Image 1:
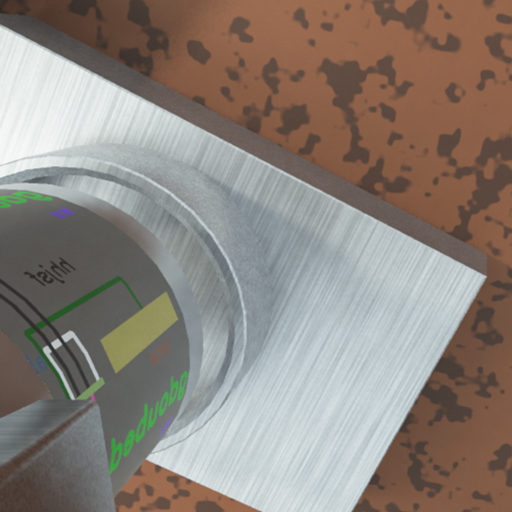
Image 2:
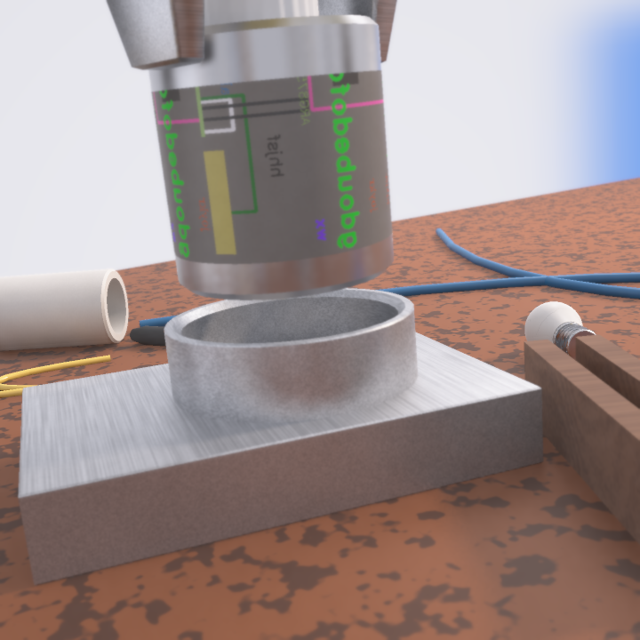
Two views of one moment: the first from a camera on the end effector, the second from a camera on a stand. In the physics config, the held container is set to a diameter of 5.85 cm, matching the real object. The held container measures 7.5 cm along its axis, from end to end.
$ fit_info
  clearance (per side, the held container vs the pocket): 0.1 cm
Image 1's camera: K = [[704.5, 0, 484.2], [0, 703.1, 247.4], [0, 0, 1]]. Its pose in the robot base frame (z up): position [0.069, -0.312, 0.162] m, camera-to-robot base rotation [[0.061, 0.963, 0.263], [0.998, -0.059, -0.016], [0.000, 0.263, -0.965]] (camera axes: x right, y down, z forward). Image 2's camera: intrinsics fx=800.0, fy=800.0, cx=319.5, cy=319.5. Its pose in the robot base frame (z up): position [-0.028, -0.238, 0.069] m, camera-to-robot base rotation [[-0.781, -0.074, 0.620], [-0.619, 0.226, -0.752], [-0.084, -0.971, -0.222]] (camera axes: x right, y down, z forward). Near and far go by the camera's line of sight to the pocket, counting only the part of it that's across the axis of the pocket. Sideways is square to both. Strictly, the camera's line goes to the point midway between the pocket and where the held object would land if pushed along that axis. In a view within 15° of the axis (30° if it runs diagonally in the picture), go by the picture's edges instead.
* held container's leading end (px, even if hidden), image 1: (54, 329)
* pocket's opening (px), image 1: (82, 317)
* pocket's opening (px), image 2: (289, 312)
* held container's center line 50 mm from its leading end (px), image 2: (267, 83)
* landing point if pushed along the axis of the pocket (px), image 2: (291, 314)
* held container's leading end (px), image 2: (287, 273)
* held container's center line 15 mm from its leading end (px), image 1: (7, 359)
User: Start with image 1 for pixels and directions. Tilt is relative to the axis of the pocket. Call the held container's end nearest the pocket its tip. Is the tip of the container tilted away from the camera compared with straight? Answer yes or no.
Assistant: yes
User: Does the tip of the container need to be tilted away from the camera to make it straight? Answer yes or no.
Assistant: no
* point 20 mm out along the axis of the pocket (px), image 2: (282, 241)
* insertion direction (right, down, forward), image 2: [0.08, 0.97, 0.22]
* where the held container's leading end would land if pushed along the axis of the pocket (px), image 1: (86, 309)
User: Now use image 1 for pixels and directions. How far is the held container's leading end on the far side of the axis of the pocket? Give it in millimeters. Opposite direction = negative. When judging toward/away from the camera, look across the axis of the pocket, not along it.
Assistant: -2
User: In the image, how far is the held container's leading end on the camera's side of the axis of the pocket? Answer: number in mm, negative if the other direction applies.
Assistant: 2
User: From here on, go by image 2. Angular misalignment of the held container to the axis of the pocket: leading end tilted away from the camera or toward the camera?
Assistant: away
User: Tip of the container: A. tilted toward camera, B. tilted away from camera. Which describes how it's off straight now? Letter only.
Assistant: B
